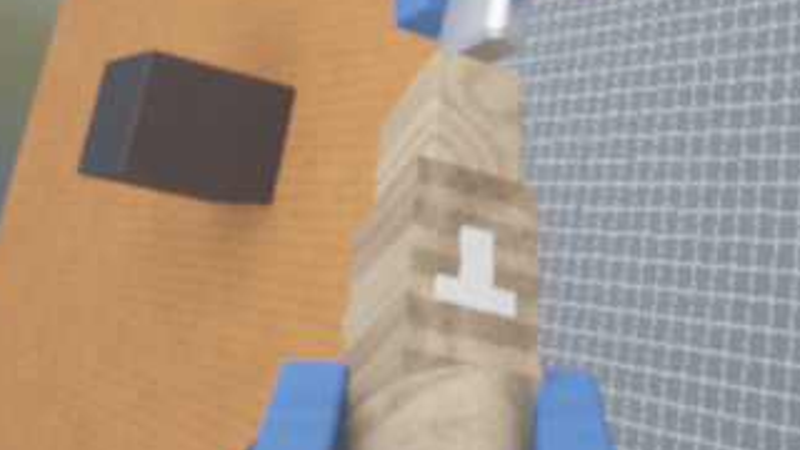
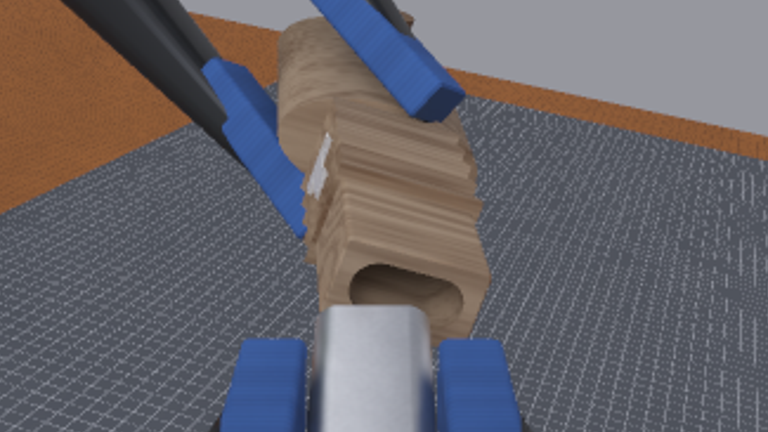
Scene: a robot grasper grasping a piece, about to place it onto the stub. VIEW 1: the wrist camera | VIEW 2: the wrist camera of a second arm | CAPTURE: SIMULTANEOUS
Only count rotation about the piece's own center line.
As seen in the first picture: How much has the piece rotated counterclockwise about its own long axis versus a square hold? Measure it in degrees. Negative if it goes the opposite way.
-22.3
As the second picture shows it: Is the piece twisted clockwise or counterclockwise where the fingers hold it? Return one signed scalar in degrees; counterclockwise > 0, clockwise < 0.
22.3
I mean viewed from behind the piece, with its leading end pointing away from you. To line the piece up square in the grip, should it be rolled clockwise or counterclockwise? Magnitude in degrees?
22.3° counterclockwise
